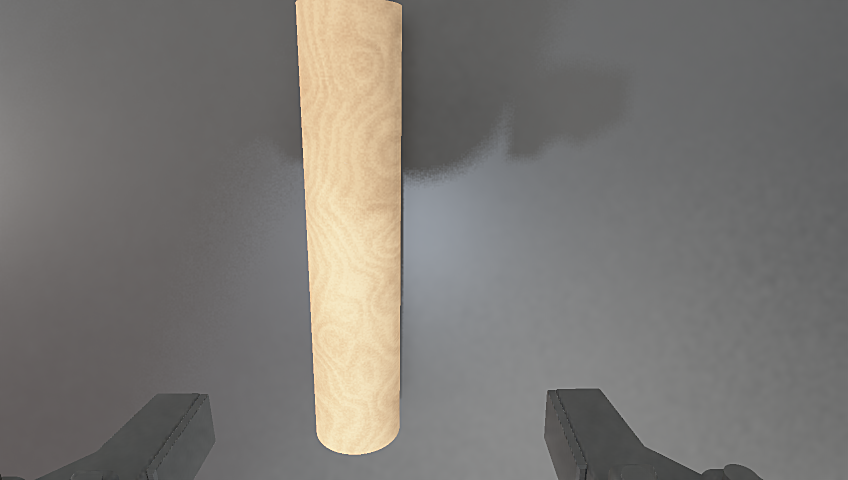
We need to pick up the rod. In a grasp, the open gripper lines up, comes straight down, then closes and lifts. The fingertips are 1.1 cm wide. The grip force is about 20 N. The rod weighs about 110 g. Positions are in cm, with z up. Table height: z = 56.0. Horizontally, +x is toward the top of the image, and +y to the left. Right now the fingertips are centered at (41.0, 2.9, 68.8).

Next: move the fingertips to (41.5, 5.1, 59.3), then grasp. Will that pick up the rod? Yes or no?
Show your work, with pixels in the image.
Open fingertips: (252, 248) and (430, 246)
Their height above the table: 3.3 cm
Way in: clear.
The fingers overlap it by 0.4 cm from their tips.
They meet a corner or a slope.
That's too steep for friction to hold.
Answer: No

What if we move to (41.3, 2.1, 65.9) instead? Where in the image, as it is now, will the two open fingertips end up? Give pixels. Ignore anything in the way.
(289, 336) and (553, 333)
